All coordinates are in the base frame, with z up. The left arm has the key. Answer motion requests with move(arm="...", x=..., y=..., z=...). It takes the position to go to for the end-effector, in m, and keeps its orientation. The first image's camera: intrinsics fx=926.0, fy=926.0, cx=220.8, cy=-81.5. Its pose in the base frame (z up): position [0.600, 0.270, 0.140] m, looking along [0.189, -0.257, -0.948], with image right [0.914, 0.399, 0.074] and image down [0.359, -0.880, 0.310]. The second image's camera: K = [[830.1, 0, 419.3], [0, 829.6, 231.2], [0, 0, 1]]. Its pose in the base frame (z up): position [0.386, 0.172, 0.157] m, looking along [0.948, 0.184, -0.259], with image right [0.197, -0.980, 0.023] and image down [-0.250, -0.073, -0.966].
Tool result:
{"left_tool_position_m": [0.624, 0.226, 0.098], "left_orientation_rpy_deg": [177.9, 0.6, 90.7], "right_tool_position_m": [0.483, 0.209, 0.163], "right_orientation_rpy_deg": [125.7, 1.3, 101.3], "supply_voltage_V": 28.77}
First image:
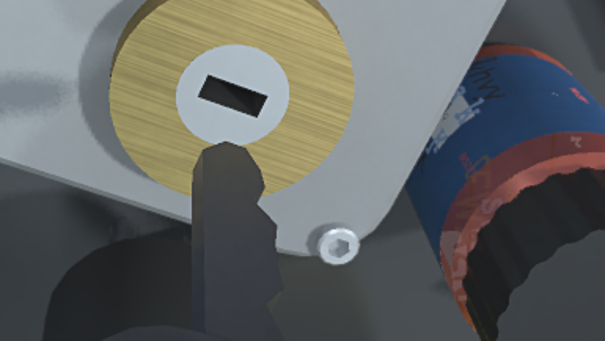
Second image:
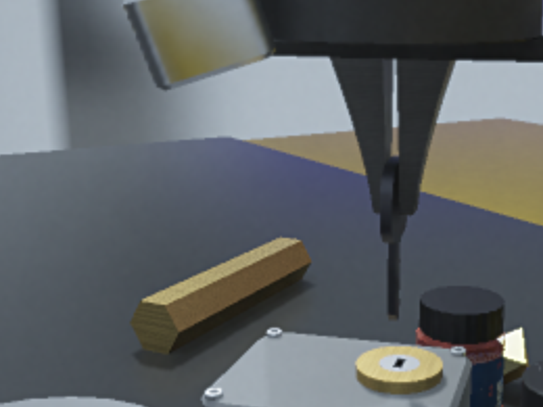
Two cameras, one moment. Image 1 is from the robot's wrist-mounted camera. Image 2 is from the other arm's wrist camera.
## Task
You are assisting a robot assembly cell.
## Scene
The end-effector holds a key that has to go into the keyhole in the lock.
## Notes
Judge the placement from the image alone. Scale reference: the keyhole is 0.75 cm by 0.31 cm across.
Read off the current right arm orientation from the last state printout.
[125.7, 1.3, 101.3]
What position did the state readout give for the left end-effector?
[0.624, 0.226, 0.098]
